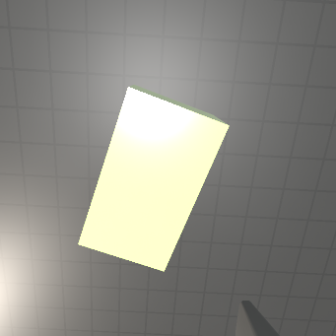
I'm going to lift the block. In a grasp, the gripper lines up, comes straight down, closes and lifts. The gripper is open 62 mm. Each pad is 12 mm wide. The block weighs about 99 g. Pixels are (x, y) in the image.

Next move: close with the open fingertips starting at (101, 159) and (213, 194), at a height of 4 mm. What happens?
It's held firmly, and lifts cleanly.
